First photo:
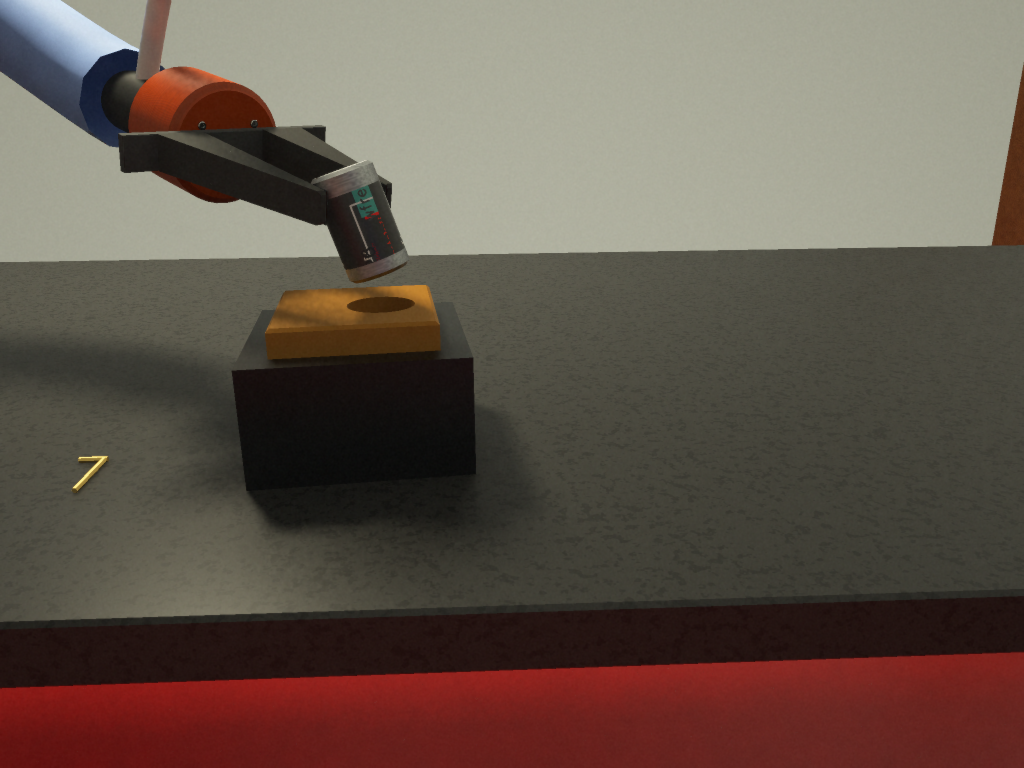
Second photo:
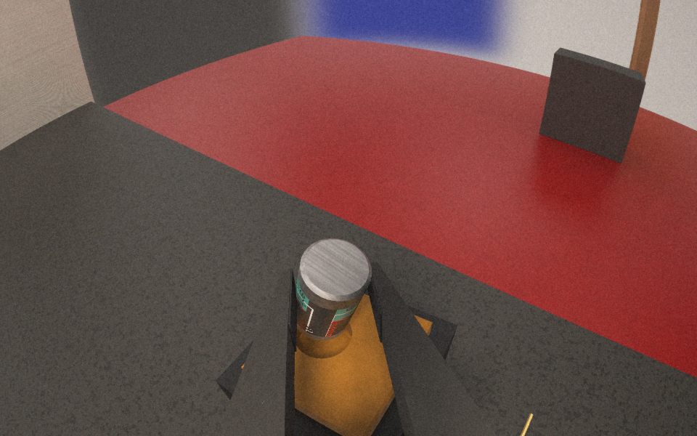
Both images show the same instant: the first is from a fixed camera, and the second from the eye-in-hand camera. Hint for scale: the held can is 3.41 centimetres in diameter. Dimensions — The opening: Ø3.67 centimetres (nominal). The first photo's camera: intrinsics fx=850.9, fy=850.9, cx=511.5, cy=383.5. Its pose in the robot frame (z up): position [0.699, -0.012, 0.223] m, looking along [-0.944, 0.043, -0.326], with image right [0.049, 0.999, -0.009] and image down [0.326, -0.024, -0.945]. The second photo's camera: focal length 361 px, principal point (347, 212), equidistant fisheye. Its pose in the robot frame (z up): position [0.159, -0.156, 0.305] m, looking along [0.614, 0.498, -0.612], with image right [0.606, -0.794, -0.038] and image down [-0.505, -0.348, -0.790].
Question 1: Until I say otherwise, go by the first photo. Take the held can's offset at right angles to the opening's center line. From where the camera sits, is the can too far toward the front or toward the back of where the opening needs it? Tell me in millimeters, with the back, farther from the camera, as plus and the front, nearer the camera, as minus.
-1 mm

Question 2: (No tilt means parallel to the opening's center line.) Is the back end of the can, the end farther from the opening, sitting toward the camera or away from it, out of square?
Away from it

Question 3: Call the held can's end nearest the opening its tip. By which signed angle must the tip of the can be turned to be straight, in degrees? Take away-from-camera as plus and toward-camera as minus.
+3°

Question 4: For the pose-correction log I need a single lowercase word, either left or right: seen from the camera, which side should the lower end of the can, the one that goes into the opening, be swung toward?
left

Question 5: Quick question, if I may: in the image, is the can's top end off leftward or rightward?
It is off 18° leftward.
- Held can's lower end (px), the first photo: (380, 272)
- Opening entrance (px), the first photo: (380, 304)
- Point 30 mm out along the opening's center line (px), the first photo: (377, 249)
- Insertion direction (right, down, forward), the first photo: [0.01, 0.95, 0.33]
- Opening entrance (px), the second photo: (322, 333)
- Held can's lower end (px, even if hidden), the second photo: (320, 314)
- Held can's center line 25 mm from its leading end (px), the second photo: (326, 296)
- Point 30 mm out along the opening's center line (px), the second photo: (318, 304)
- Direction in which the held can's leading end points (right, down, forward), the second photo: [-0.20, 0.63, 0.75]
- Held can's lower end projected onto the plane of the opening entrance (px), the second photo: (322, 331)
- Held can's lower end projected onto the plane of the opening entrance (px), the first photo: (382, 304)

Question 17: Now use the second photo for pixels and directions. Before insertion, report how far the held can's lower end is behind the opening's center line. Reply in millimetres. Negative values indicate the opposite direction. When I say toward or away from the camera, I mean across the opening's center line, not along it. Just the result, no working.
2

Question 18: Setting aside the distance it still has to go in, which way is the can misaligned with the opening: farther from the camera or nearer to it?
Farther
